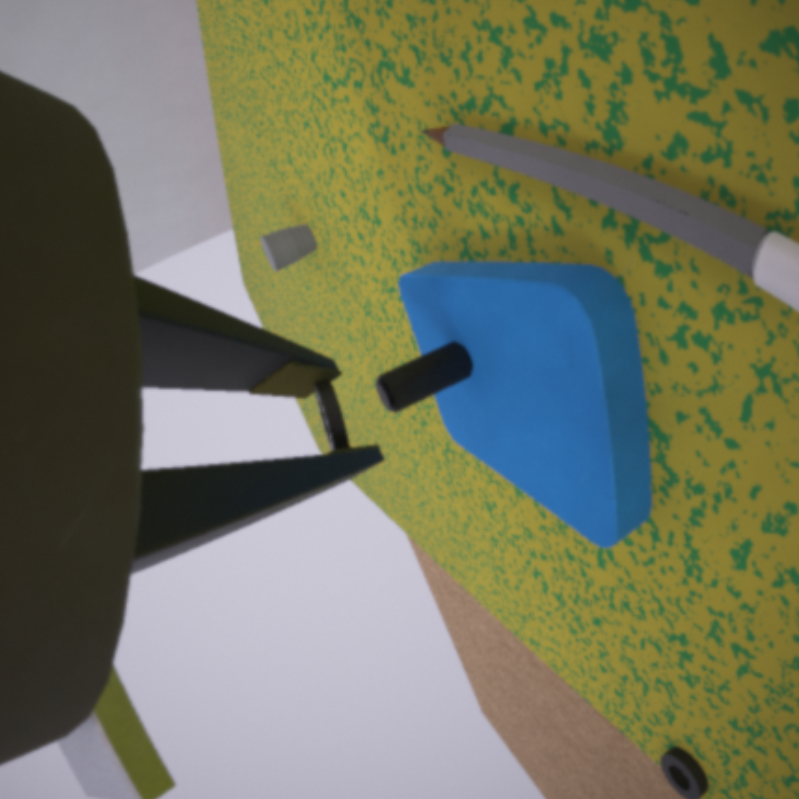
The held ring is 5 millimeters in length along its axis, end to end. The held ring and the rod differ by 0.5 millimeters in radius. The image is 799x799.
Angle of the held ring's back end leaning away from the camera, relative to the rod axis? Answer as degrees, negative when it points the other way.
+2

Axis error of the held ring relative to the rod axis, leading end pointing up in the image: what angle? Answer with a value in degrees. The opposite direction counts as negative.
-10

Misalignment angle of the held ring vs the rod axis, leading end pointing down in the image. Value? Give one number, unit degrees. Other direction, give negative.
+10

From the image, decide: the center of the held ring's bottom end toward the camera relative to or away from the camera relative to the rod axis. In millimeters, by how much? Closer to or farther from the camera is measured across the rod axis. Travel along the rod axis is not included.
Unclear from this view: probably between 2.0 mm toward and 9.0 mm away. I'd look again from closer, or from another side.

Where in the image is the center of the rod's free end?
[382, 396]

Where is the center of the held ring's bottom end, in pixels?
[339, 418]

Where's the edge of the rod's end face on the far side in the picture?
[379, 397]

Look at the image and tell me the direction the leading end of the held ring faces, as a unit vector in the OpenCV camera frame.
[0.96, -0.26, 0.05]

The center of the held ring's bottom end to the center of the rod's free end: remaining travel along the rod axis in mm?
14.4 mm

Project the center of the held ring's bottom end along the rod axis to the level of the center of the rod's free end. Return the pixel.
[382, 398]

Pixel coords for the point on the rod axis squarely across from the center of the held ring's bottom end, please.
[339, 416]
